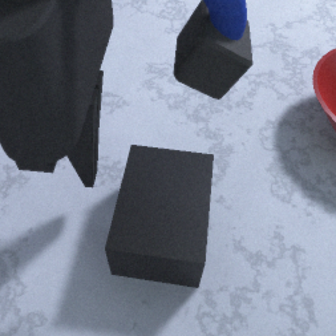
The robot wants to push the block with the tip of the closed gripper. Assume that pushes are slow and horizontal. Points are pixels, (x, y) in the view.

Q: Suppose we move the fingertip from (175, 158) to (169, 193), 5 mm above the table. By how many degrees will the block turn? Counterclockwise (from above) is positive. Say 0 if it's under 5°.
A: 0
